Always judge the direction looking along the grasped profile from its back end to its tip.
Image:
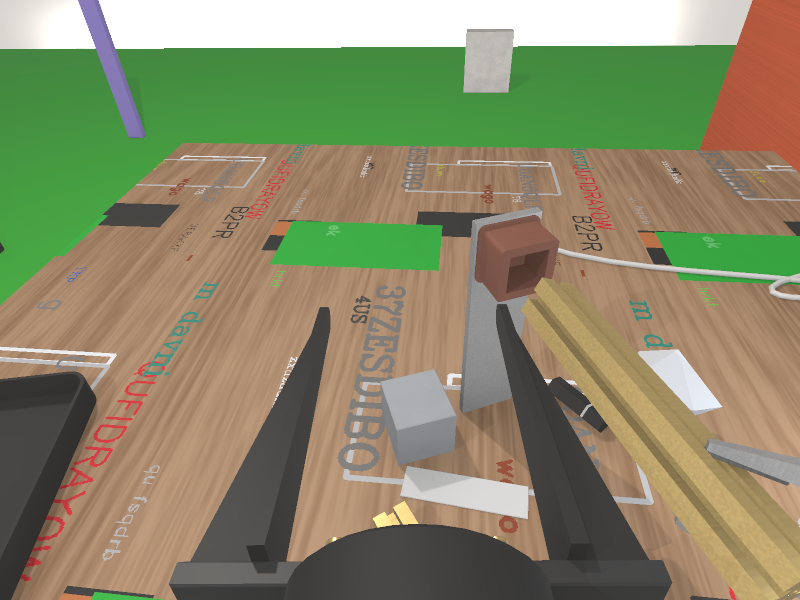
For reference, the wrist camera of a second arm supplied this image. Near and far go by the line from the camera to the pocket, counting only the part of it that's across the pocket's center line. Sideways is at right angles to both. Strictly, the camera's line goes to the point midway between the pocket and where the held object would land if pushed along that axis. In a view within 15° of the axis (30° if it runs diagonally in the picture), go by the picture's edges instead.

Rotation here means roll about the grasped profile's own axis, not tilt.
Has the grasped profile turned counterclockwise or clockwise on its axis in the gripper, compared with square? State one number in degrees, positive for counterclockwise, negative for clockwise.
-3
